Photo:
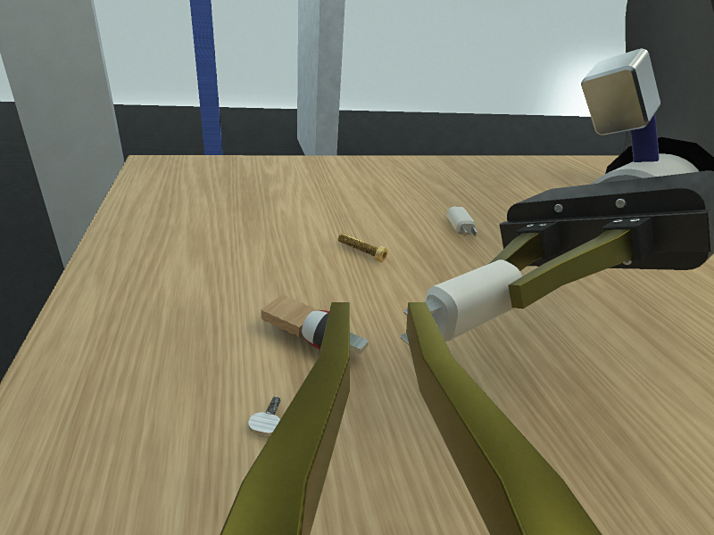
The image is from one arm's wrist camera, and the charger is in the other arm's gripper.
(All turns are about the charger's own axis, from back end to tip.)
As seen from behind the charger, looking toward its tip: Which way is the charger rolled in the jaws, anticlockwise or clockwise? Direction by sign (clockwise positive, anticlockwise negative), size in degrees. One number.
-25.2
